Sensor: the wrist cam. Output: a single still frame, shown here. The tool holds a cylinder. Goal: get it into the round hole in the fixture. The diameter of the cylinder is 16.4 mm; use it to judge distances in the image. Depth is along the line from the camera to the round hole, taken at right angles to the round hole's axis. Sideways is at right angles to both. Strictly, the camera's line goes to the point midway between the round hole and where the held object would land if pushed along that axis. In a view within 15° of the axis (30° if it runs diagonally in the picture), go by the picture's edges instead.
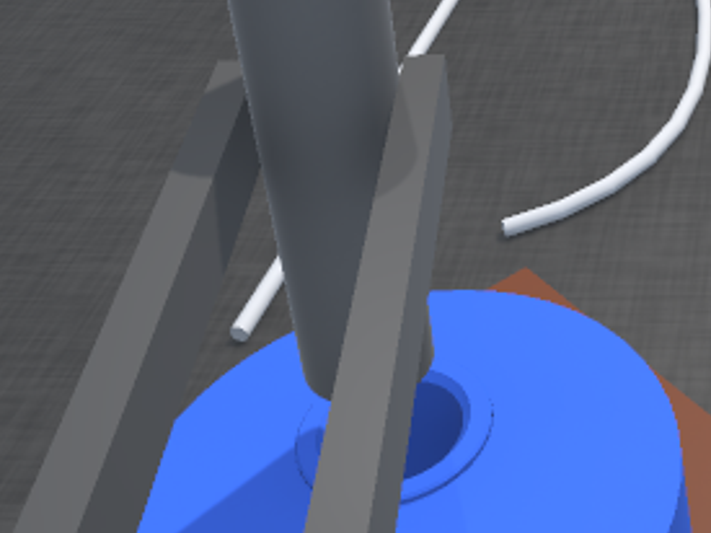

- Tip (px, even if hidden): [370, 365]
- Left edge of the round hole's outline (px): [325, 446]
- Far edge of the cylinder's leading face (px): [359, 330]
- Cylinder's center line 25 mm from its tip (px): [344, 207]
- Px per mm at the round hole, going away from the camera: 5.3
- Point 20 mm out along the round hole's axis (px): [360, 309]
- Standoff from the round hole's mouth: 11.5 mm
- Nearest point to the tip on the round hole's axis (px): [374, 359]
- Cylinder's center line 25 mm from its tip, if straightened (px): [323, 208]
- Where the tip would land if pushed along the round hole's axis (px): [388, 429]

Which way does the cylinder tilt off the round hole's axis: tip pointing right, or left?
Left

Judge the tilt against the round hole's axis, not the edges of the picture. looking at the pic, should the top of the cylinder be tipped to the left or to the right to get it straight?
left
